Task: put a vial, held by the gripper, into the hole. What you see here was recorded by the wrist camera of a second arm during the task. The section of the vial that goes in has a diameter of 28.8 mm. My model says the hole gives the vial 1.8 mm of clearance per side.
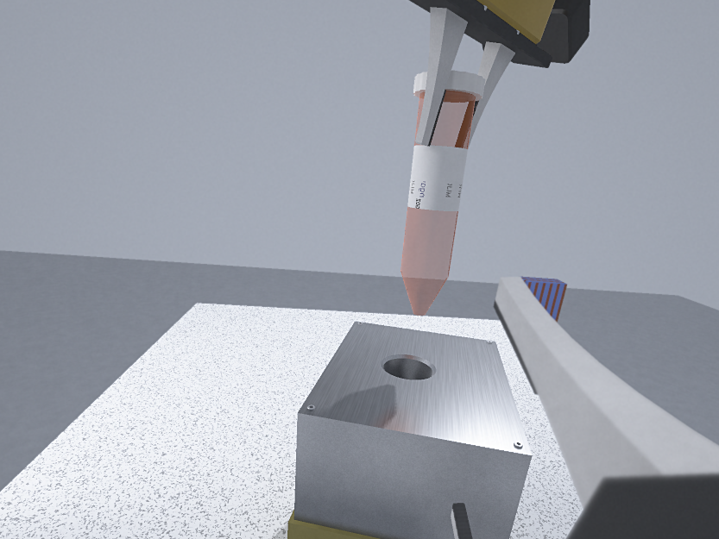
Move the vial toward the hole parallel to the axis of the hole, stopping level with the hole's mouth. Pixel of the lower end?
(411, 366)

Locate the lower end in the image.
(419, 313)

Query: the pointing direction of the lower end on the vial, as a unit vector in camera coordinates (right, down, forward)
[-0.08, 0.94, 0.33]

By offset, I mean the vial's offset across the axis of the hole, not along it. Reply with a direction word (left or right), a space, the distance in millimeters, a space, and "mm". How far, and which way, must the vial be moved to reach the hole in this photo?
left 2 mm

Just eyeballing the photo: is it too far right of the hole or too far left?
It's too far right.

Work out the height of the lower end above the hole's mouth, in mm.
37 mm

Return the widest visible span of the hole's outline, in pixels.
50 px

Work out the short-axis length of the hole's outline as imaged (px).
22 px
